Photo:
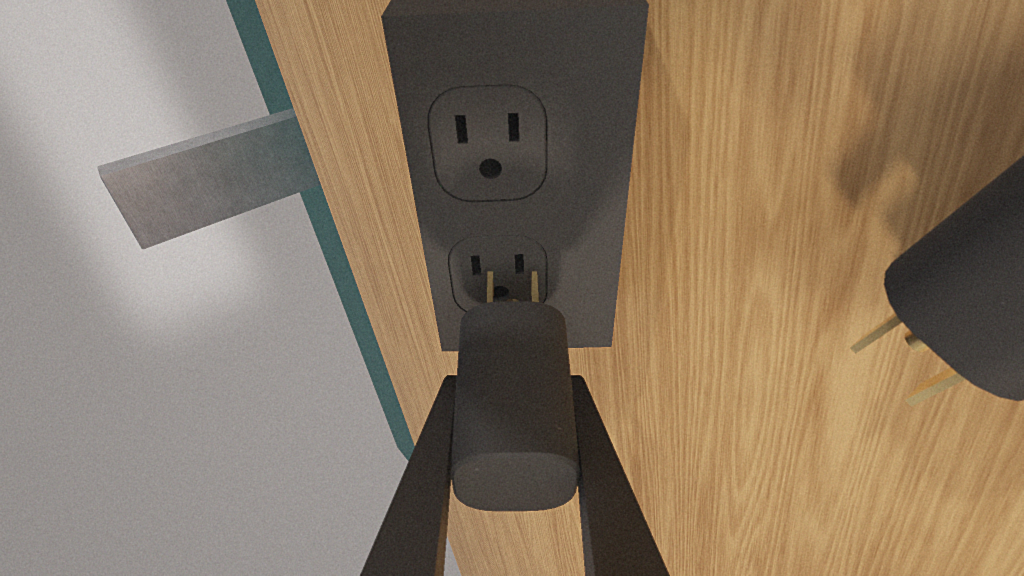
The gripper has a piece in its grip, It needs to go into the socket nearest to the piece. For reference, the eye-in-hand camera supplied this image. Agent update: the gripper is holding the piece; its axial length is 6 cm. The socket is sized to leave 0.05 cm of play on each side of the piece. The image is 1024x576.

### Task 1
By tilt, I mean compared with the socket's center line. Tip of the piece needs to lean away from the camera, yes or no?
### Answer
Yes
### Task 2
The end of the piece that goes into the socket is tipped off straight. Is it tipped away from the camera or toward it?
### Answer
toward
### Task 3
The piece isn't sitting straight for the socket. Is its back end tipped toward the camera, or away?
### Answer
Away
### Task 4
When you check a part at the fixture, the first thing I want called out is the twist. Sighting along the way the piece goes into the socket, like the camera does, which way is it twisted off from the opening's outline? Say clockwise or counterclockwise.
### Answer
clockwise
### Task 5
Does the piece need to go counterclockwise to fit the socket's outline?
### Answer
Yes
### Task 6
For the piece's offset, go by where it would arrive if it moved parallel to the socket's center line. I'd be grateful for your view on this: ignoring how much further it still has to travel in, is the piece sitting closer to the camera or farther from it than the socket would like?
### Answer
farther
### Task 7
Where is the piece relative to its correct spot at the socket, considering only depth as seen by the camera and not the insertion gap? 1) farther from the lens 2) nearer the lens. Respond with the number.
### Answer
1
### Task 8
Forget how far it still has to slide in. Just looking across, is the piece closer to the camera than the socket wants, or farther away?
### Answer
farther away
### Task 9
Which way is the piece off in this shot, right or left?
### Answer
It's off to the right.
